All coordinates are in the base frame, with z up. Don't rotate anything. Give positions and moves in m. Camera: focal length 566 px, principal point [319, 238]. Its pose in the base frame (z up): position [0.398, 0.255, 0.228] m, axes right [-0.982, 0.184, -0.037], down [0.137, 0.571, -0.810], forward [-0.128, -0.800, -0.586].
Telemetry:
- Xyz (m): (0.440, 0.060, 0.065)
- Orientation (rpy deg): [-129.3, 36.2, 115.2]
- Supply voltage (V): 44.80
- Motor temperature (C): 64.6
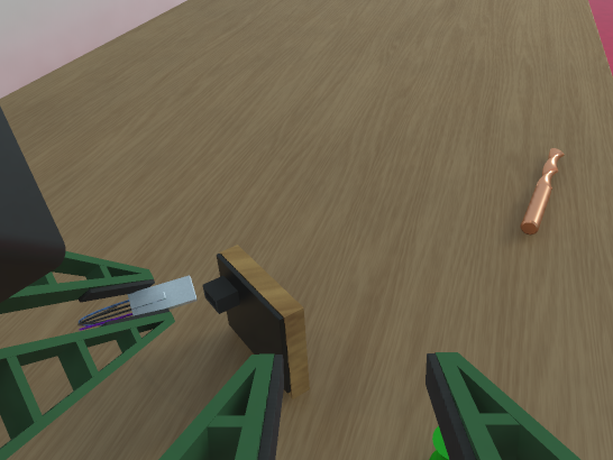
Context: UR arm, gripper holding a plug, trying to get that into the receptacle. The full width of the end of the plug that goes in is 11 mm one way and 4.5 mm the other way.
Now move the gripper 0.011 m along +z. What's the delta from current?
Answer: (0.000, 0.000, 0.011)
